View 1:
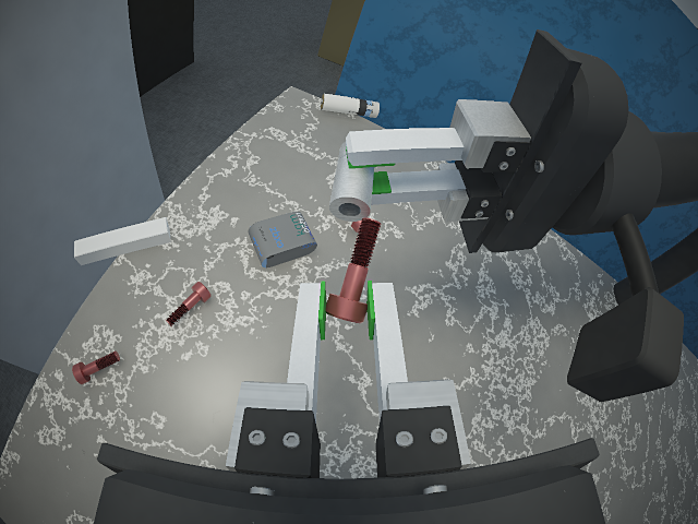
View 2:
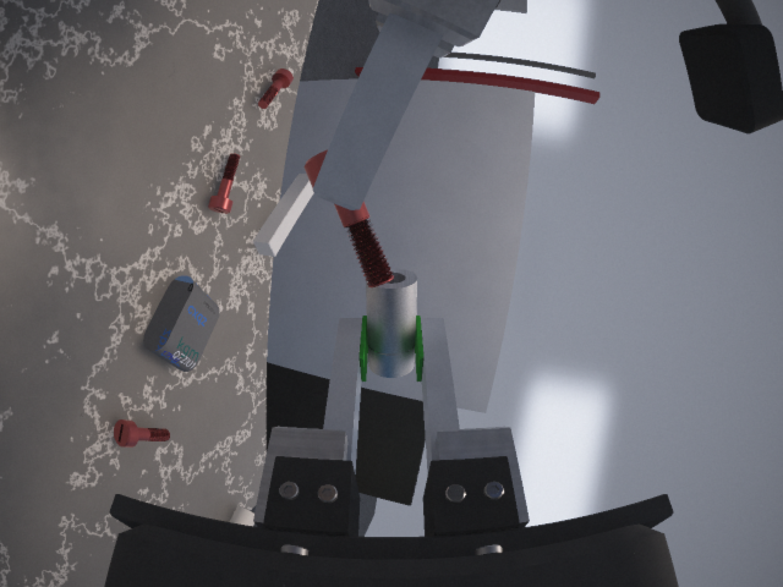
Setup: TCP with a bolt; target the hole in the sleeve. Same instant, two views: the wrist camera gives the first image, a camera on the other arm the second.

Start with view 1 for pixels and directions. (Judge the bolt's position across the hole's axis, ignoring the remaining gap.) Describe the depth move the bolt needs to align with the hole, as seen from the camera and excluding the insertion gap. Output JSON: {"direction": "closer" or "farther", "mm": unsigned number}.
{"direction": "closer", "mm": 2.3}
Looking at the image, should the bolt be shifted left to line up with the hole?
Yes
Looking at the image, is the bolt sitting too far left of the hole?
No
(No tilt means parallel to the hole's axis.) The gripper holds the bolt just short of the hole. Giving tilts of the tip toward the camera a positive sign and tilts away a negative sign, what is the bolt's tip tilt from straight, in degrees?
+22°
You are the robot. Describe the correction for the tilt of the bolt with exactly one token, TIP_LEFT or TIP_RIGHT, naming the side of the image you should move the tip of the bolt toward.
TIP_LEFT
